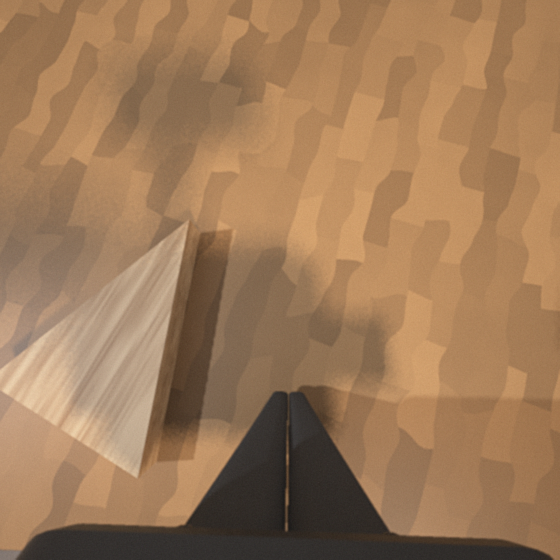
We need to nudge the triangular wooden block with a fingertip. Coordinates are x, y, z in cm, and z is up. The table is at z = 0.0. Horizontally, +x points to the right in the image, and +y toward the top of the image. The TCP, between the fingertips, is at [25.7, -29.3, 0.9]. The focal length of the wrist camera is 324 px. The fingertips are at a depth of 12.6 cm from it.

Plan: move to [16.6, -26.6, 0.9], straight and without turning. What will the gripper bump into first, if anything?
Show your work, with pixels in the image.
Path of the gripper's tip: [288, 398] to [68, 327]
Height above the table: 0.9 cm to 0.9 cm
After 4.3 cm, a finger hits the triangular wooden block at [155, 382].
Answer: The triangular wooden block
